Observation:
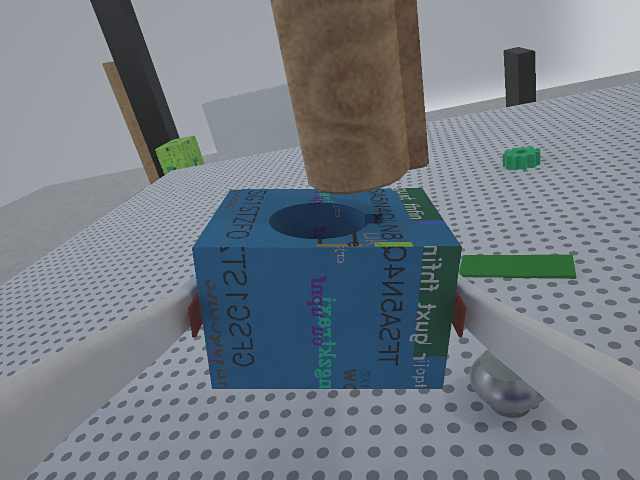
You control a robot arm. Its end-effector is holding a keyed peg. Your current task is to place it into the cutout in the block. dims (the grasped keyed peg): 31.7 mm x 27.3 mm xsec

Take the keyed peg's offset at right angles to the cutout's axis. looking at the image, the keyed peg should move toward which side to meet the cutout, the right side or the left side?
the left side

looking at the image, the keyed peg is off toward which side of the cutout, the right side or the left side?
the right side

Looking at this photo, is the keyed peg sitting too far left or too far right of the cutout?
It's sitting too far right.

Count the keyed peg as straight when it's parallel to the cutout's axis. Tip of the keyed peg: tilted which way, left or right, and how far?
10° to the right

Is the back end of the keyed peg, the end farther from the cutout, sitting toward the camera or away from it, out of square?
Toward the camera

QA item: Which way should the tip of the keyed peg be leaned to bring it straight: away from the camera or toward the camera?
The tip should be leaned 3° toward the camera.
